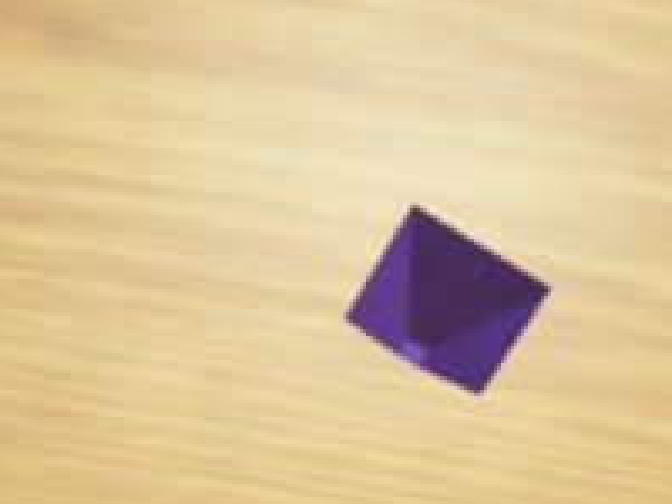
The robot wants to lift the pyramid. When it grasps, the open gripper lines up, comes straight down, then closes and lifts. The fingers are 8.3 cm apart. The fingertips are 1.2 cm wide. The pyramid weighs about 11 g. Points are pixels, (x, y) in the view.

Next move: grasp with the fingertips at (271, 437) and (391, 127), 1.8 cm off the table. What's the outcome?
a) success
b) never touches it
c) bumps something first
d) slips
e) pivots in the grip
b
